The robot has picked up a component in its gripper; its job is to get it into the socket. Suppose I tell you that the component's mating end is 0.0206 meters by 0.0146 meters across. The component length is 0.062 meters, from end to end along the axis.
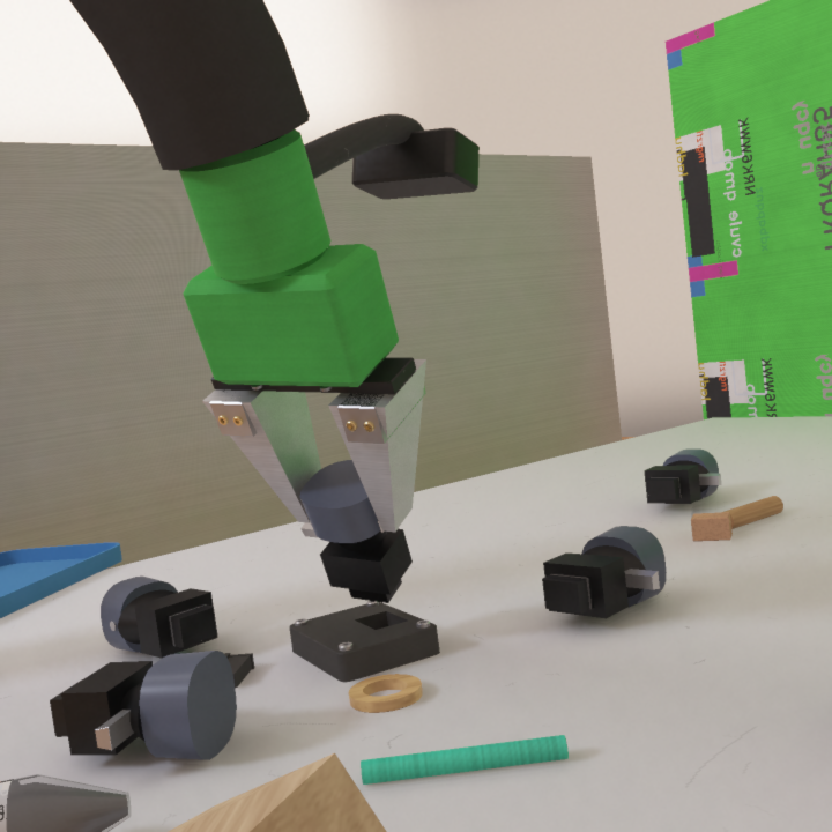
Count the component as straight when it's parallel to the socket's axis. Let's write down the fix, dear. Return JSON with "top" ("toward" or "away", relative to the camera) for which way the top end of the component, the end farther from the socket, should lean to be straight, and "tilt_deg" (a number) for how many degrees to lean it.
{"top": "away", "tilt_deg": 23}
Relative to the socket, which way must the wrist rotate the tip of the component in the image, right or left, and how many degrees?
Left, 8 degrees
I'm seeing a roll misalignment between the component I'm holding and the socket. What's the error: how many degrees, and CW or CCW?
31° CCW
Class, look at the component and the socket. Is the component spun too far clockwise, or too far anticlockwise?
anticlockwise
